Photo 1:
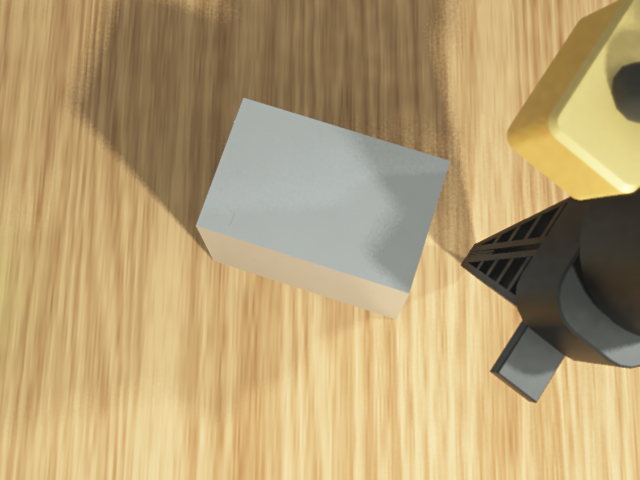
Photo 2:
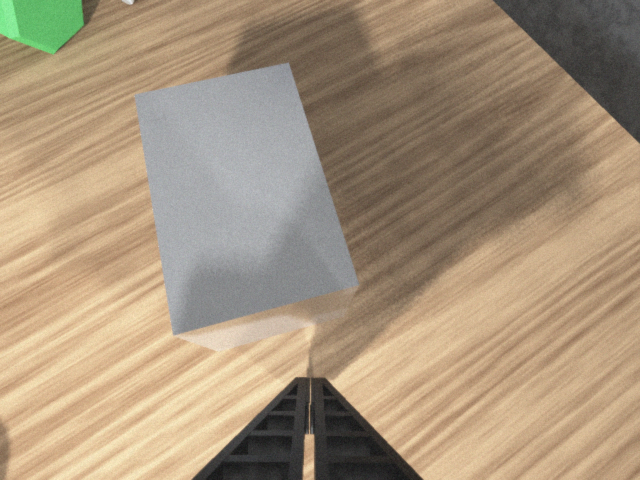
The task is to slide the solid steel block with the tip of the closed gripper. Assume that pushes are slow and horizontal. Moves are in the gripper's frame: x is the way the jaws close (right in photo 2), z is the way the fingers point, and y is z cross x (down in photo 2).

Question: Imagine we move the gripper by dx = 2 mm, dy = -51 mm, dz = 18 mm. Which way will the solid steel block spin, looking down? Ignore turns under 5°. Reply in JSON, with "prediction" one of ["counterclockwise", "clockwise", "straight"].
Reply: {"prediction": "counterclockwise"}

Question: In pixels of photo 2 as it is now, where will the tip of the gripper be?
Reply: [317, 255]

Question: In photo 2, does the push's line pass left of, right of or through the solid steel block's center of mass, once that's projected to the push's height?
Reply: Right of it
